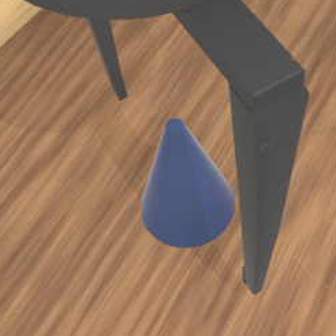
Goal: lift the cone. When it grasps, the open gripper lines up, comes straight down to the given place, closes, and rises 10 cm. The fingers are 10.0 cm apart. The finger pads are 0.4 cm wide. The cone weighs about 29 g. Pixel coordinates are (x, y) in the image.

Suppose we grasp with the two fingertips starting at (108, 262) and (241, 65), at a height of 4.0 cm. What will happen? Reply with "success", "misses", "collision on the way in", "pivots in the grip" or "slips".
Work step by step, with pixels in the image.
Way in: clear.
The fingers overlap it by 2.1 cm from their tips.
Width at the pads: 1.8 cm
Once gripped, the pads press on it about 15° from head-on.
Weight: about 29 g
Center of mass: (184, 184), 0.0 cm horizontally from the middle of where it's gripped
The pads can hold that.
Answer: success
